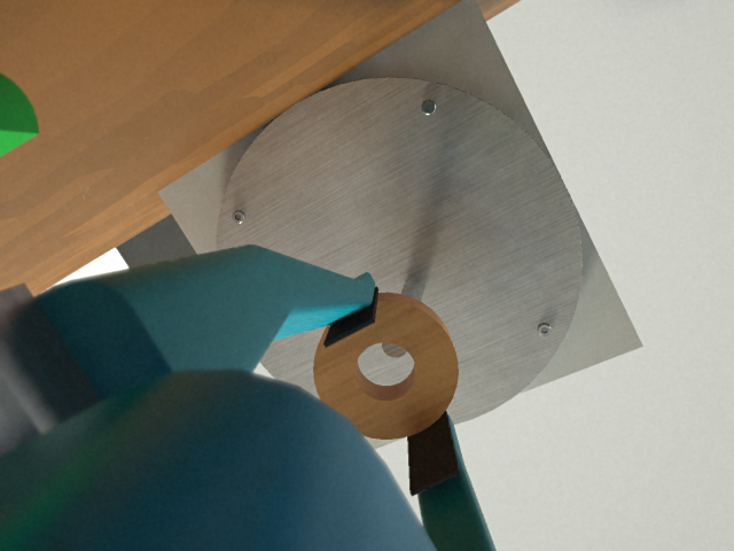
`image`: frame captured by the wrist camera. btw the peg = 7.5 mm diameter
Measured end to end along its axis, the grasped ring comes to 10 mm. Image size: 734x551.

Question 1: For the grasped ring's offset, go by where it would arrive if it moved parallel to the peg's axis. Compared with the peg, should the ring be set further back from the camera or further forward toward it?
Further forward
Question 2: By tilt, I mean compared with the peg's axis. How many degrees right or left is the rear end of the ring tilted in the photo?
5° right.
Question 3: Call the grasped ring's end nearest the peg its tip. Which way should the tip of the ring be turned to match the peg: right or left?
Right
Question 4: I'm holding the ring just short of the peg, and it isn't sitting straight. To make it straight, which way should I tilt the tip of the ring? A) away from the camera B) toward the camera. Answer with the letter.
B
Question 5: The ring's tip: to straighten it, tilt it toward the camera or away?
Toward, by 10°.
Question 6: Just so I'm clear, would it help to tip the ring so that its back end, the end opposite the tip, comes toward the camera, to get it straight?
No
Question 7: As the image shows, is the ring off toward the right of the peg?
No
